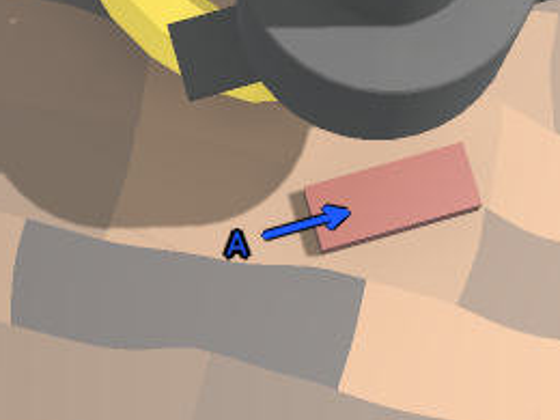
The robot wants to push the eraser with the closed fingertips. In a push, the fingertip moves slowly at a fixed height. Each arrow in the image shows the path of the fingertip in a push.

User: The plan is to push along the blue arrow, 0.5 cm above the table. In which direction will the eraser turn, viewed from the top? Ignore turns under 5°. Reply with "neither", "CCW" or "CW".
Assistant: neither
